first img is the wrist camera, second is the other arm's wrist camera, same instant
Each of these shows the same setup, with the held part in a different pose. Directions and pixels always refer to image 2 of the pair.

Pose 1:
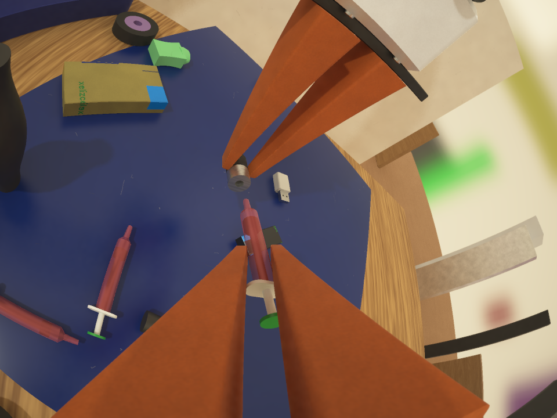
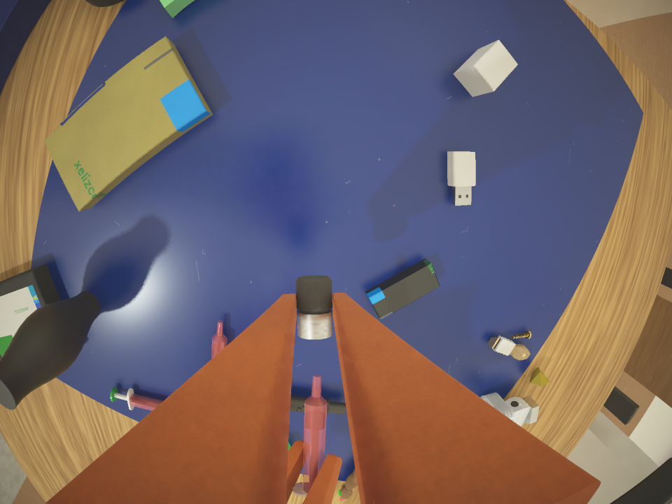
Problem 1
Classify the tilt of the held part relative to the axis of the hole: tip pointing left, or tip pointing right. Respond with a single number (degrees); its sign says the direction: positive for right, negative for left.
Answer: +4
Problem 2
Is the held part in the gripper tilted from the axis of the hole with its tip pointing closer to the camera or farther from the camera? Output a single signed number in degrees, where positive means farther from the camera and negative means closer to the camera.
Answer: +8

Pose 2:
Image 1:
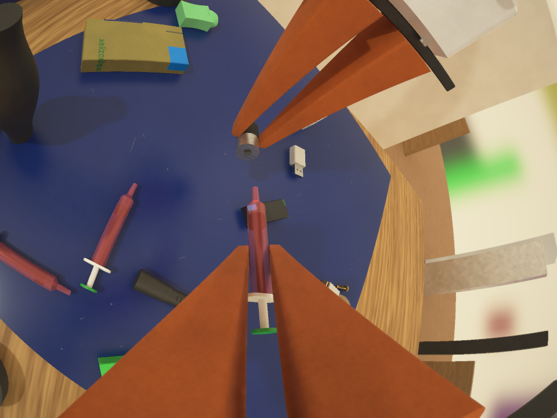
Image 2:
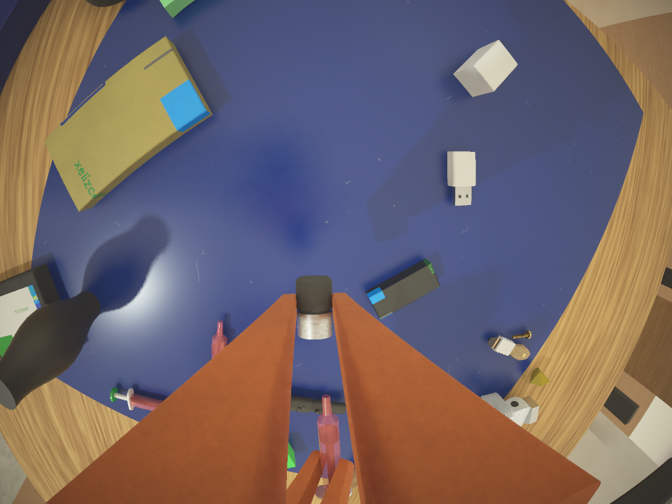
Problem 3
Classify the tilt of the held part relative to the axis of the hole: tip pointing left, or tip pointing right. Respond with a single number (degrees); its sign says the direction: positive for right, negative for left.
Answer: -2
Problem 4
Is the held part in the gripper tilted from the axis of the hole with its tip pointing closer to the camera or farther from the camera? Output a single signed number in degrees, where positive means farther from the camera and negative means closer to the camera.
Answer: 0
